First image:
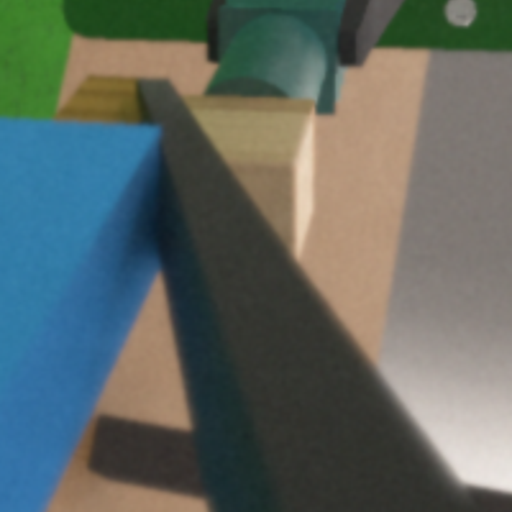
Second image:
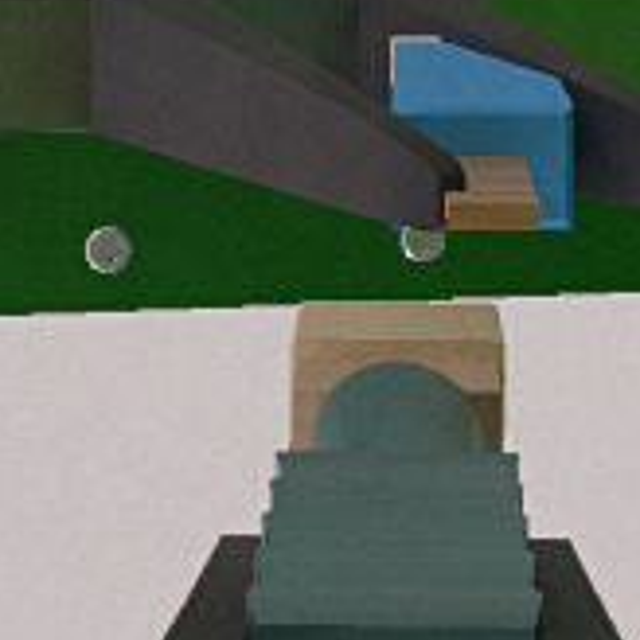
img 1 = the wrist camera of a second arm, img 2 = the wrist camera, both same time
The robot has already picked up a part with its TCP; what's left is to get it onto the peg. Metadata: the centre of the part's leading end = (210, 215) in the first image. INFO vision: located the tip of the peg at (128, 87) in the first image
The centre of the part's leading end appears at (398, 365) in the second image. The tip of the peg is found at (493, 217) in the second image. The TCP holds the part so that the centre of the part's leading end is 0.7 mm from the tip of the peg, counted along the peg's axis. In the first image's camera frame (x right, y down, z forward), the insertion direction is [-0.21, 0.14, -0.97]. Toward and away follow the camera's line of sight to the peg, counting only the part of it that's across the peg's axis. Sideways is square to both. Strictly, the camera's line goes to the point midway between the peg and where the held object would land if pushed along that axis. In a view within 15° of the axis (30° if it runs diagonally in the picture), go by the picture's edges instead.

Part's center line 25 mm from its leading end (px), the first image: (246, 132)
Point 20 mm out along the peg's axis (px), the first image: (166, 33)
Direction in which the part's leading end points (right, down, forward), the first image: [-0.21, 0.14, -0.97]
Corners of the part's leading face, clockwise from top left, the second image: (299, 298), (498, 301), (496, 432), (297, 429)
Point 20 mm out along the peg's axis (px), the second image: (502, 261)
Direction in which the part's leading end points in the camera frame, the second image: [0.00, -0.14, 0.99]
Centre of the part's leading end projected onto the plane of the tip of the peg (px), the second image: (398, 364)
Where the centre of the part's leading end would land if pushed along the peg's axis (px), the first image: (208, 217)
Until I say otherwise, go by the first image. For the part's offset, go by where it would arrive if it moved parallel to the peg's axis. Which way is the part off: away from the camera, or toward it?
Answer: away
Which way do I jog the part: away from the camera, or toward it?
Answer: toward
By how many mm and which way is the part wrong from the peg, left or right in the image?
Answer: 9.9 mm right
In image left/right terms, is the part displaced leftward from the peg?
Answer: No
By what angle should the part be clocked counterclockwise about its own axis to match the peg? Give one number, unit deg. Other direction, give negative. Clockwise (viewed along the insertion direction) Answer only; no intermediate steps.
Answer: 1
